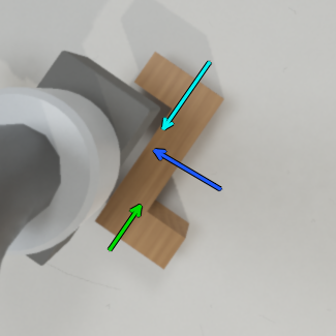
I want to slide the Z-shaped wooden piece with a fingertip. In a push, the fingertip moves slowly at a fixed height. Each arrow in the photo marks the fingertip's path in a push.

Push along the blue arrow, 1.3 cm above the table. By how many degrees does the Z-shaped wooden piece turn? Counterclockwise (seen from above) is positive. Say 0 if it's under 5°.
0
